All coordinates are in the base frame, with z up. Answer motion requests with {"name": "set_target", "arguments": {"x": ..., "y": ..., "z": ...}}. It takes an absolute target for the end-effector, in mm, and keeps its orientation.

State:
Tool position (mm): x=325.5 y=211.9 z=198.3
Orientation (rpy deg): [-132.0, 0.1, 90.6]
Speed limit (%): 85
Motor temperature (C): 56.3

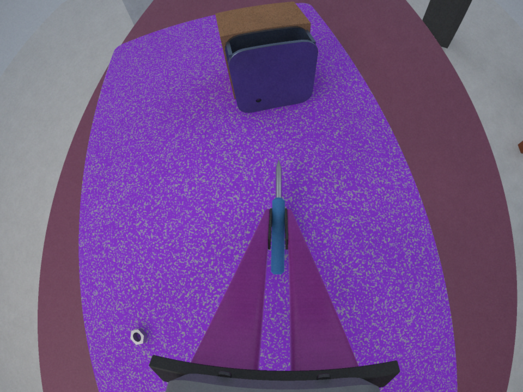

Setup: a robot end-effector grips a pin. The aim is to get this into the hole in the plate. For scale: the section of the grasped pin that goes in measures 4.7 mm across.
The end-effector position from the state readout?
x=325.5 y=211.9 z=198.3
